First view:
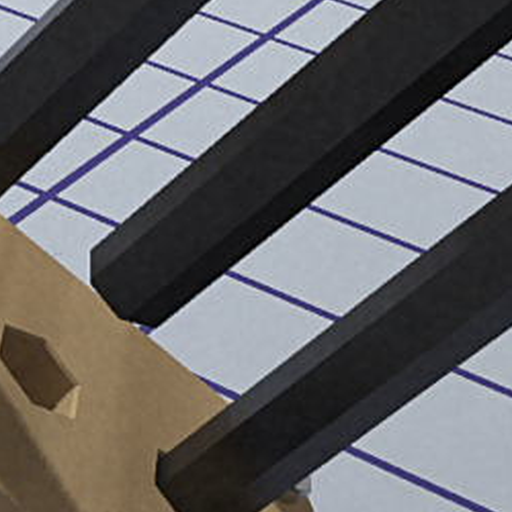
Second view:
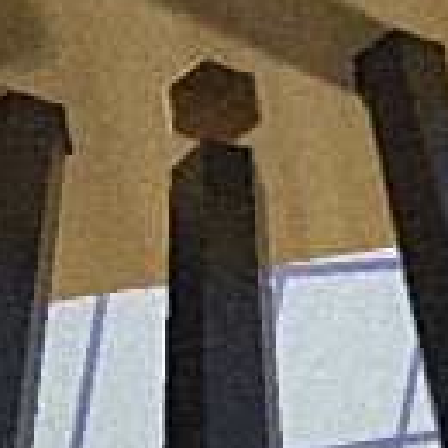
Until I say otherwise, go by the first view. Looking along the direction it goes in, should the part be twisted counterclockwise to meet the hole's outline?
No.

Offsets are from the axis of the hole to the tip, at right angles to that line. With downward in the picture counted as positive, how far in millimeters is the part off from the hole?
-0.6 mm

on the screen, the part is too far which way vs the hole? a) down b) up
b

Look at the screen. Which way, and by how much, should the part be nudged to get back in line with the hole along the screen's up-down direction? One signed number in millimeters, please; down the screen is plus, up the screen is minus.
+0.6 mm

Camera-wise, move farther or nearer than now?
Nearer

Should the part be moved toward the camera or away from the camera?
toward the camera

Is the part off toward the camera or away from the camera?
away from the camera
